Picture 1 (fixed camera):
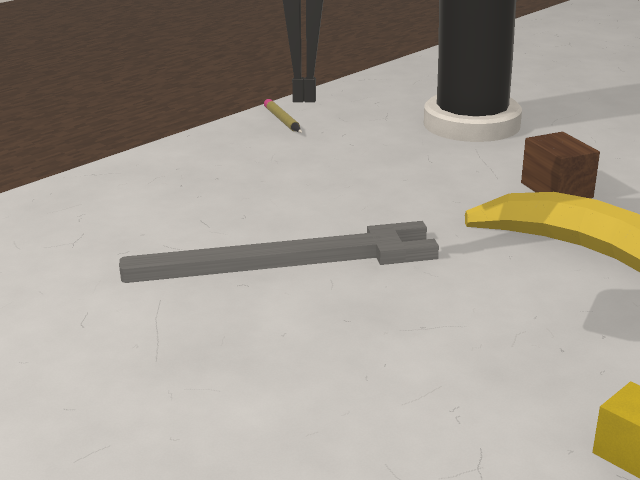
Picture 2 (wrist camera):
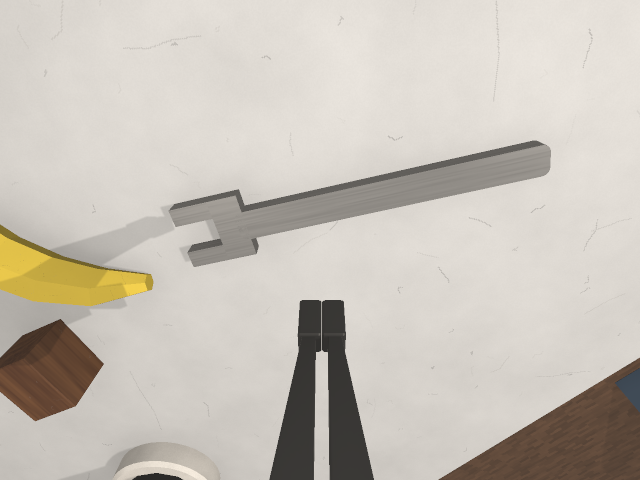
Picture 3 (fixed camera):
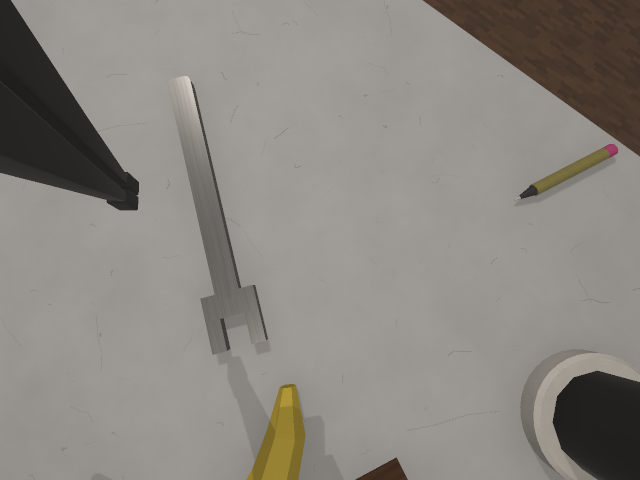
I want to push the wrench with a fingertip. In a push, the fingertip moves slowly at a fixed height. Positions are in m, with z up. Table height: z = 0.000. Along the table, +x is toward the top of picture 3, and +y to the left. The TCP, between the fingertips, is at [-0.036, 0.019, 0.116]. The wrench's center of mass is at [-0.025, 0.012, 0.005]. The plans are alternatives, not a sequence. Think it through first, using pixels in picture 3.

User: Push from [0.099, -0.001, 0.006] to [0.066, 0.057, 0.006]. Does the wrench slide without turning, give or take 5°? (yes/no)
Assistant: Center of mass: [211, 219]
Path: [234, 66] to [159, 106]
Looking along the push, its line passes 0.101 m right of the center of mass.
Pushing on the right turns it counterclockwise.
Answer: no

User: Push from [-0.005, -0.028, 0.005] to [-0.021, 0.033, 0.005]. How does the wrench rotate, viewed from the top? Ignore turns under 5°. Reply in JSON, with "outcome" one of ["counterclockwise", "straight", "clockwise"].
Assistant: Center of mass: [211, 219]
Path: [265, 193] to [184, 213]
Looking along the push, its line passes 0.010 m right of the center of mass.
Pushing on the right turns it counterclockwise.
Answer: {"outcome": "counterclockwise"}
